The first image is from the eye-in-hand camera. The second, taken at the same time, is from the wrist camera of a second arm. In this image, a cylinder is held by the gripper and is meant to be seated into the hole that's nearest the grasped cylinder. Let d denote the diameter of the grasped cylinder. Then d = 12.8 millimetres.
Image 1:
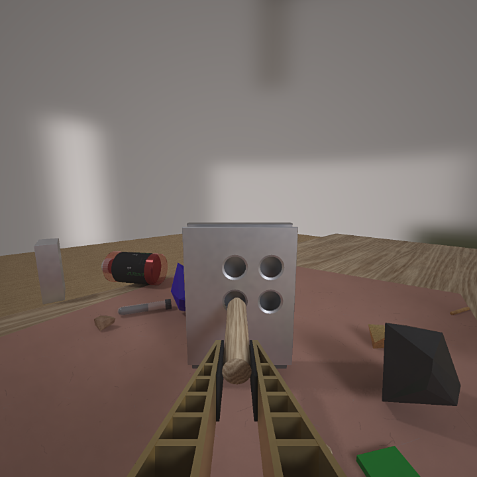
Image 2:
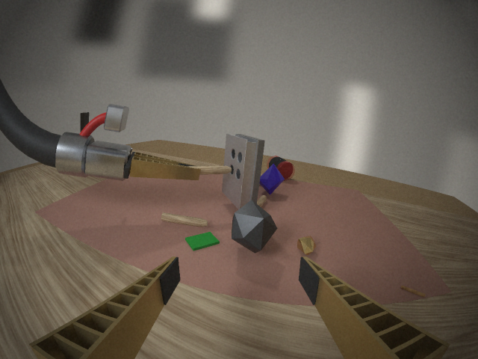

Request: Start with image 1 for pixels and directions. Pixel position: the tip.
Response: (236, 302)
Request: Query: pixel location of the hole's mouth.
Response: (234, 301)
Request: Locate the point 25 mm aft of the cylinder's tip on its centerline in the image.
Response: (236, 320)
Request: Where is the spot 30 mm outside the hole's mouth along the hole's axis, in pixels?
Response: (234, 323)
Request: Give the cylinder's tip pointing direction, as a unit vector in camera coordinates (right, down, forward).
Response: [0.00, -0.18, 0.98]
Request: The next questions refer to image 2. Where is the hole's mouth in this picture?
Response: (231, 169)
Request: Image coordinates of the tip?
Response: (230, 169)
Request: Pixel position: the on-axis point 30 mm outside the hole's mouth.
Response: (213, 169)
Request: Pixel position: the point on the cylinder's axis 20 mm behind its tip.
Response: (218, 170)
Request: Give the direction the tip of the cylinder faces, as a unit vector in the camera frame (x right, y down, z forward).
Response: [0.91, -0.04, 0.42]
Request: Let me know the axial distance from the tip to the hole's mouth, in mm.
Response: 1.8
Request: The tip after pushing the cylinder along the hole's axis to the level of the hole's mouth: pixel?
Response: (231, 169)
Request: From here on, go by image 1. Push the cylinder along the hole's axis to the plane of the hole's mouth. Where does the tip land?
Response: (236, 301)
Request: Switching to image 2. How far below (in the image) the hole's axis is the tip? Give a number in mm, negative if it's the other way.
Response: 0.3
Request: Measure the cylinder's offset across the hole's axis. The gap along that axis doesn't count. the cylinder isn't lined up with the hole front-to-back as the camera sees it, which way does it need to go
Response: back, away from the camera
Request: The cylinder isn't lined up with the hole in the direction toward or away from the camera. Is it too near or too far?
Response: Too near
